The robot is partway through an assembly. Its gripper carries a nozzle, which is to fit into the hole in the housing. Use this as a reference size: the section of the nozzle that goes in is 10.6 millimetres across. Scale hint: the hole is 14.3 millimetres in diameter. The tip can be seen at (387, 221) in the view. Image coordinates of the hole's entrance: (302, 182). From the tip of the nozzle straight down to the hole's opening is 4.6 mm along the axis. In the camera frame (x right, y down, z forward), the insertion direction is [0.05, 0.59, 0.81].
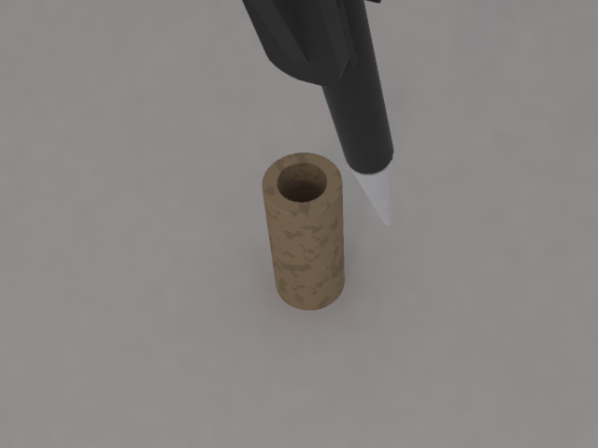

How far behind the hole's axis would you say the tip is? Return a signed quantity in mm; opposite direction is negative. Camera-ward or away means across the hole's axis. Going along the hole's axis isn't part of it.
-17.8

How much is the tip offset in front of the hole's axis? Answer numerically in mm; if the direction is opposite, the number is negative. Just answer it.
17.8

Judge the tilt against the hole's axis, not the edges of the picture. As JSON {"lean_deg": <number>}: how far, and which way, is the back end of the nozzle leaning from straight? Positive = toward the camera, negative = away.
{"lean_deg": 16}

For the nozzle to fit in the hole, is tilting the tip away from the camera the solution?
No

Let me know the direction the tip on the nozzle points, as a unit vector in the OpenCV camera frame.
[0.18, 0.33, 0.93]

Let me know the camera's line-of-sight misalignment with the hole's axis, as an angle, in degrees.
39 degrees

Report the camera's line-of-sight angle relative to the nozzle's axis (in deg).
20 degrees

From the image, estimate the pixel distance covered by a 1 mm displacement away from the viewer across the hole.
2.8

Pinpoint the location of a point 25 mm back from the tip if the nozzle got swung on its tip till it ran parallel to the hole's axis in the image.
(390, 161)

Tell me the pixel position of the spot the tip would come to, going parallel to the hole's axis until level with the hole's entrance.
(387, 231)
